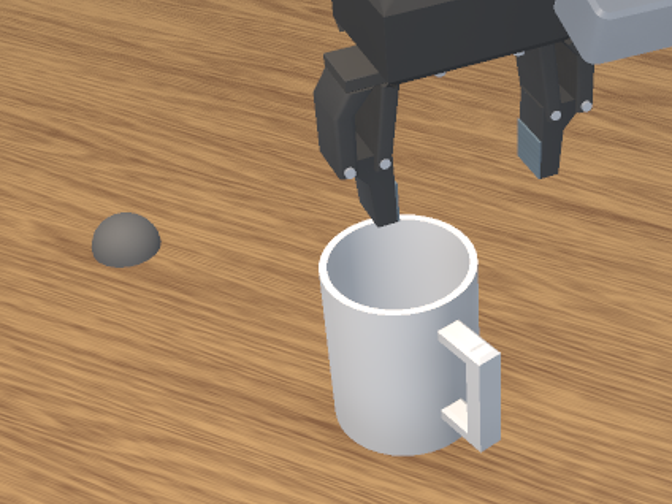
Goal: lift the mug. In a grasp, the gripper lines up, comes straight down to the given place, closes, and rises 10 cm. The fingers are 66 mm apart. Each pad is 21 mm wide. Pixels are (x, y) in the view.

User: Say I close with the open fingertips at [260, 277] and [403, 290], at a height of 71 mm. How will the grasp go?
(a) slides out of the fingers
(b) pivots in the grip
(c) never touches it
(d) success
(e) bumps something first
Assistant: d
